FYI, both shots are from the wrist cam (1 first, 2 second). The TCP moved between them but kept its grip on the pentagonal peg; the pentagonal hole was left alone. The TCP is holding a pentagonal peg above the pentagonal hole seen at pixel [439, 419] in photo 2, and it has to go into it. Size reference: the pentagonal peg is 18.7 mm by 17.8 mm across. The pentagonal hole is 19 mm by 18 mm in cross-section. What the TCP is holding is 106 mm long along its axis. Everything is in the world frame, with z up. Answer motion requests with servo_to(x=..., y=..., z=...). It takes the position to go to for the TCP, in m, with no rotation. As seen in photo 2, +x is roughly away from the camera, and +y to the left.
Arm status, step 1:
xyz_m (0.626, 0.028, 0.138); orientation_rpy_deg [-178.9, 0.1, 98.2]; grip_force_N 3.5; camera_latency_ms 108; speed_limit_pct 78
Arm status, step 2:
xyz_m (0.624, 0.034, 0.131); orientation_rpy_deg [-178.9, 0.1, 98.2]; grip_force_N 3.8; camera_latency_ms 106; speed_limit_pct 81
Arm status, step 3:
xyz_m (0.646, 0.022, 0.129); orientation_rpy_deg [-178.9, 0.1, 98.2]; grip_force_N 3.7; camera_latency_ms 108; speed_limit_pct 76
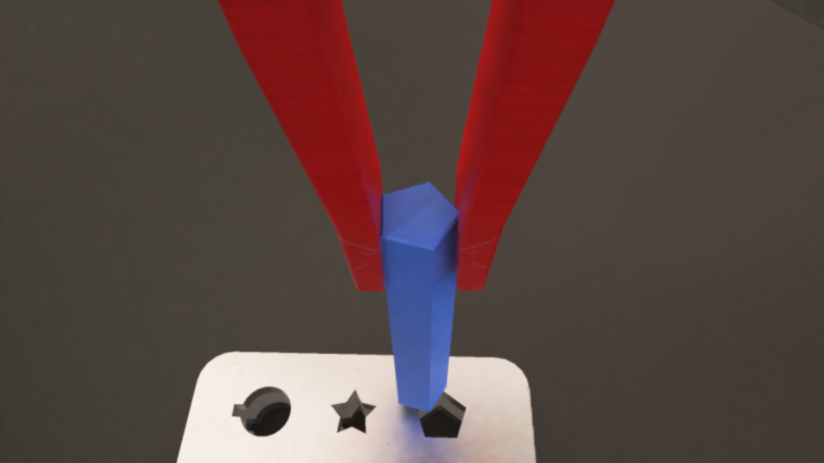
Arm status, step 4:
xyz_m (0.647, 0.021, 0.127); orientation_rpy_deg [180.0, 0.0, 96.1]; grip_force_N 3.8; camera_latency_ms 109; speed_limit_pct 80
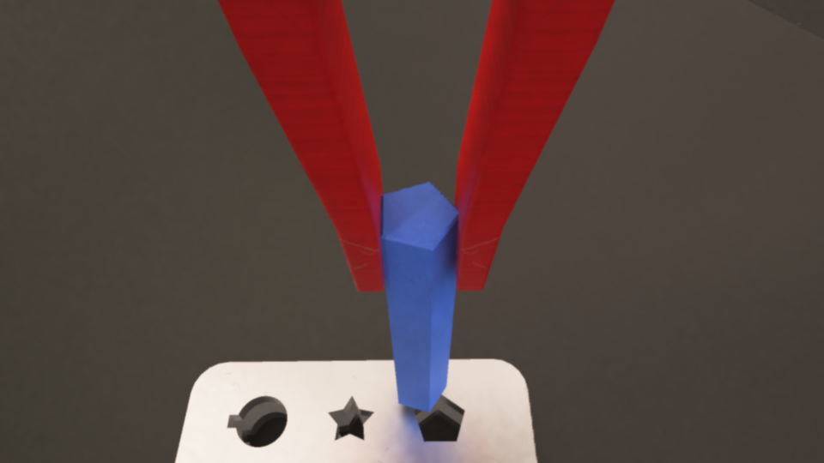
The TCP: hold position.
servo_to(x=0.647, y=0.021, z=0.127)
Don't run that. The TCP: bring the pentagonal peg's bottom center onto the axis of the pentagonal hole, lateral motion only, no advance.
servo_to(x=0.638, y=0.013, z=0.127)
